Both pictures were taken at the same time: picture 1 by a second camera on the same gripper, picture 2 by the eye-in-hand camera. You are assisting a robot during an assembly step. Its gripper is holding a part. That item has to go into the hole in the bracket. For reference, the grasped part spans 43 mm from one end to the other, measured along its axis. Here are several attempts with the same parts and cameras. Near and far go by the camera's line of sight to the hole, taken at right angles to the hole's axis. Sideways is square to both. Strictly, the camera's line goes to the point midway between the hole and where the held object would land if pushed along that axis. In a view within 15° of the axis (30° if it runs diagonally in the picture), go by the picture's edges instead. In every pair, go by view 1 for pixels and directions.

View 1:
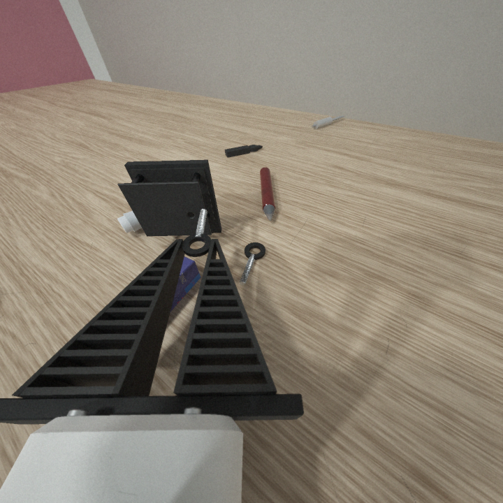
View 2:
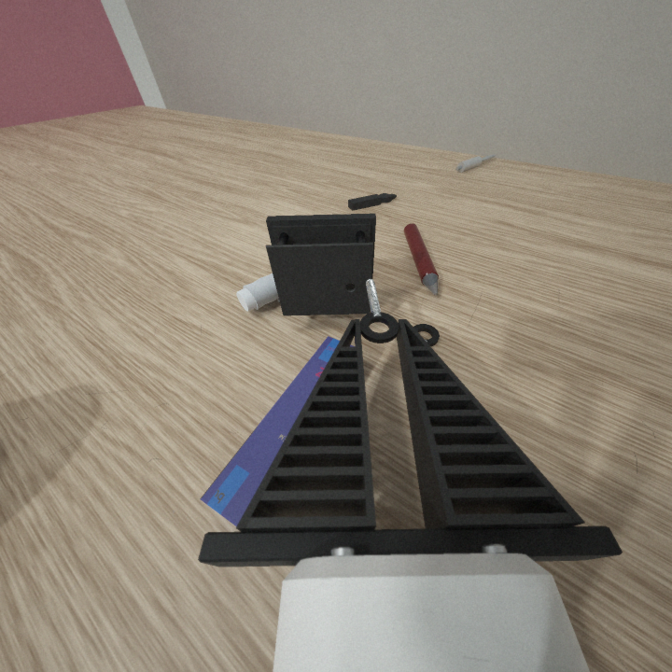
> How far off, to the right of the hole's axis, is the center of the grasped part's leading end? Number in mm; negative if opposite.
8.0
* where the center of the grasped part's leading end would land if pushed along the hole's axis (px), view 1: (204, 210)
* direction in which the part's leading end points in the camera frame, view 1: [-0.06, -0.73, 0.68]

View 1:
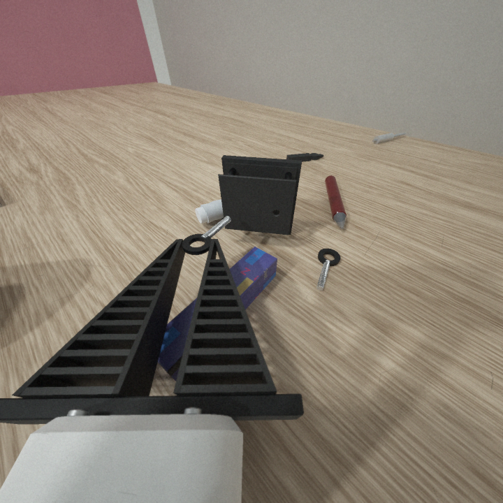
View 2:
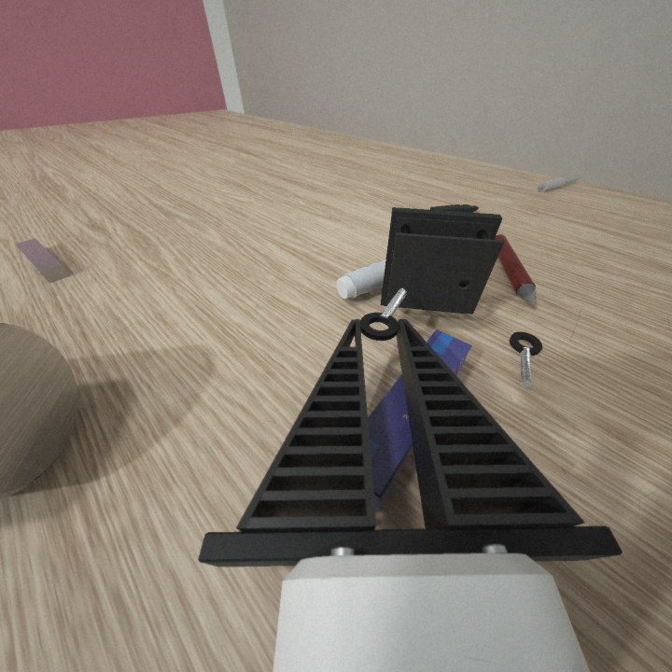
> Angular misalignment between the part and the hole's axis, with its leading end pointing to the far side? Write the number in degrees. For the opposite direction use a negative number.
0
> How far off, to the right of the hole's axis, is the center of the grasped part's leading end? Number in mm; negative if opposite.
-32.6
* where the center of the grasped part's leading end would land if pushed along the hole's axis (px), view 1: (231, 210)
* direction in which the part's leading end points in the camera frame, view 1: [0.45, -0.56, 0.69]

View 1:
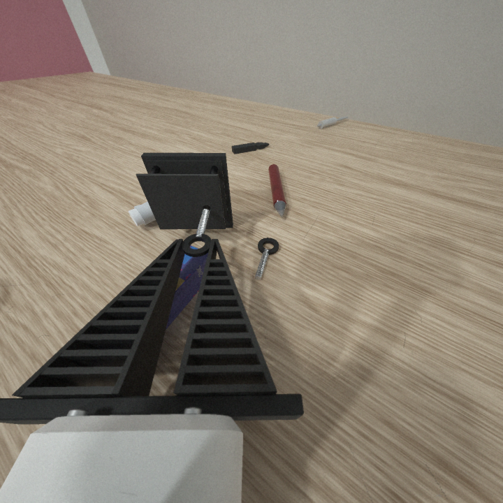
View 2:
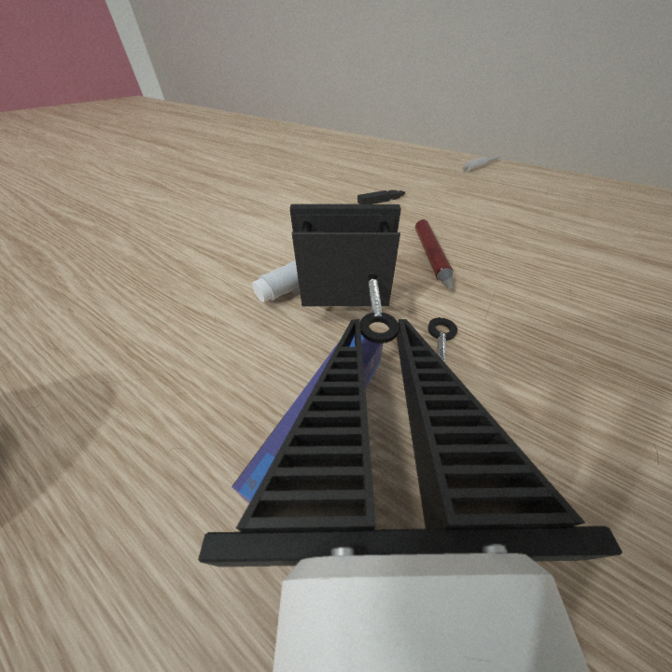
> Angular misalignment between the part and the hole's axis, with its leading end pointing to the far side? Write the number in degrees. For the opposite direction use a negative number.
0
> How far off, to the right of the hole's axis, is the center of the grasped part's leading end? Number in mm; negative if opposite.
0.0
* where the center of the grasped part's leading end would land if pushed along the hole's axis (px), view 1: (206, 208)
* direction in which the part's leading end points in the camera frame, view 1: [-0.01, -0.73, 0.68]

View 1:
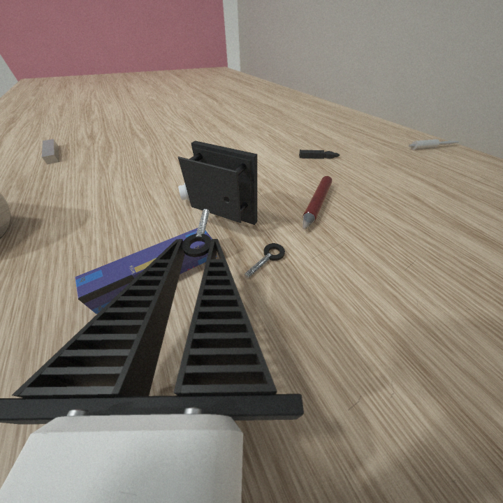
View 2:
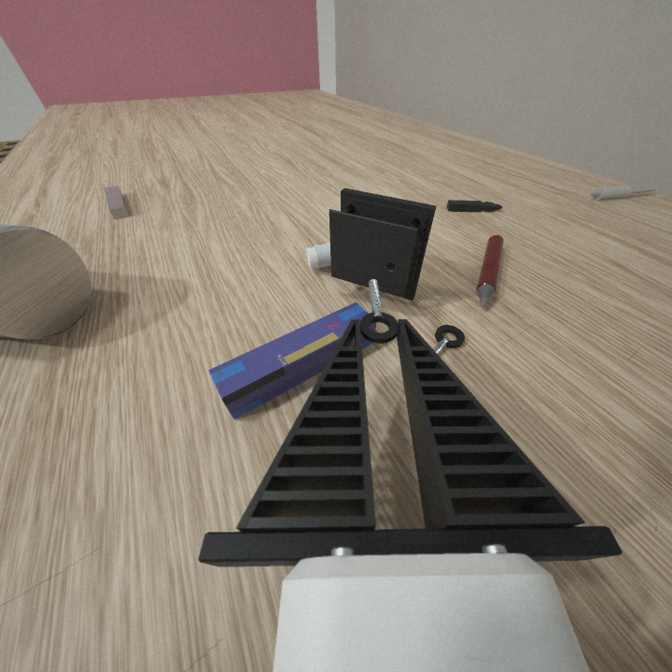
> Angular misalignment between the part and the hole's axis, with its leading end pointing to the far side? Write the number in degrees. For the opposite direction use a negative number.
19
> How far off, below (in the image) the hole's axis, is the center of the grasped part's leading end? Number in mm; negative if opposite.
-3.9
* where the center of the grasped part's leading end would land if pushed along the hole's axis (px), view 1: (224, 194)
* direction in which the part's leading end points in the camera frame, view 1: [-0.01, -0.73, 0.68]
